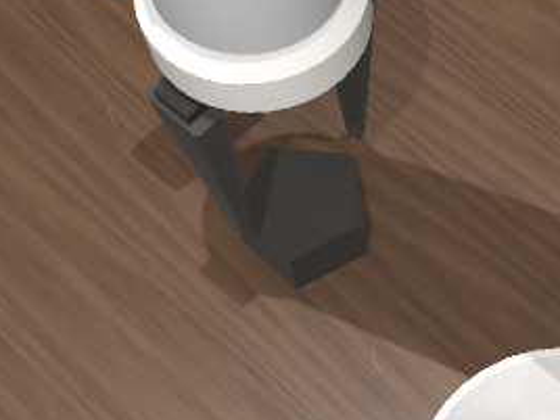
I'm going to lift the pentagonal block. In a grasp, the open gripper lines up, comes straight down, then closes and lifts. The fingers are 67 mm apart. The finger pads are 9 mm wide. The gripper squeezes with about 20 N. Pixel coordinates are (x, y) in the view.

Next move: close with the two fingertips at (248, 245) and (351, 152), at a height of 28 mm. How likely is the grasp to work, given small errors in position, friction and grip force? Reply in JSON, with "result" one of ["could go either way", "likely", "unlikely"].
{"result": "could go either way"}
